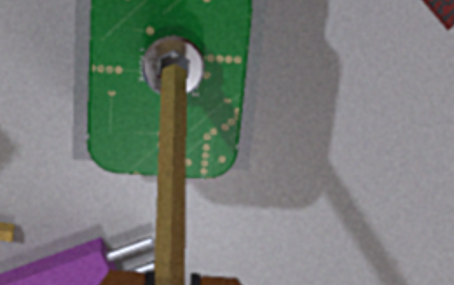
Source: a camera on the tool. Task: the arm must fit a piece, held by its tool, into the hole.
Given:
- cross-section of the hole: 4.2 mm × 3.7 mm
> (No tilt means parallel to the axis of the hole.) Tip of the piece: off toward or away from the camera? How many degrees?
Toward, 11°
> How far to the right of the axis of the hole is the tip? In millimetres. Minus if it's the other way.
0.1
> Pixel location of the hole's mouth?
x=173, y=68
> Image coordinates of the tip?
x=174, y=75
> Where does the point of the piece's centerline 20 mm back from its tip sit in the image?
x=172, y=156
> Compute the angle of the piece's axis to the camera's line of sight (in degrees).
30
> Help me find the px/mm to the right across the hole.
7.1
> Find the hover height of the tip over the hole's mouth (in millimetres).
3.1
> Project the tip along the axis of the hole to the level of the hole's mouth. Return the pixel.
x=174, y=68
